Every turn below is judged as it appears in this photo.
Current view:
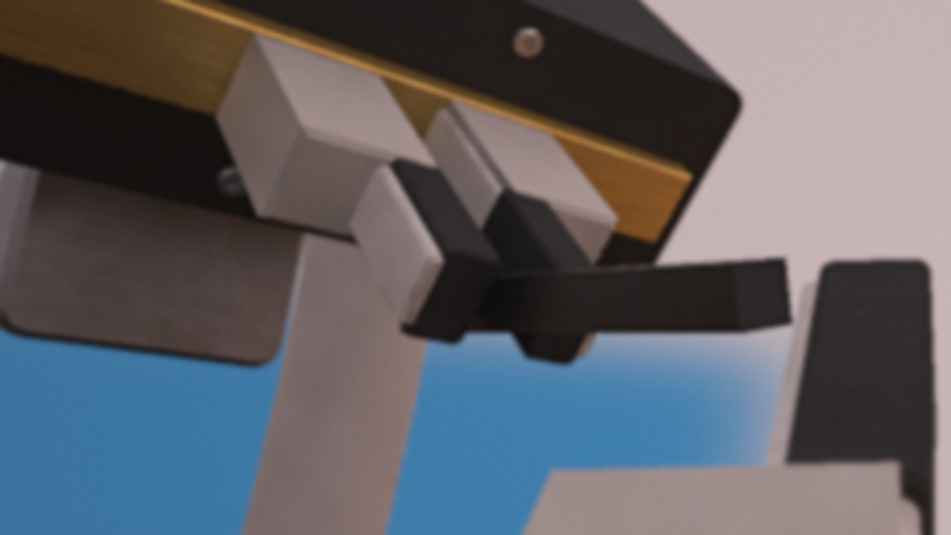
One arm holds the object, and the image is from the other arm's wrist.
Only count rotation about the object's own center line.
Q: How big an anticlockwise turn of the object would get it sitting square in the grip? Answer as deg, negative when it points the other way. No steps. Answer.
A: -18
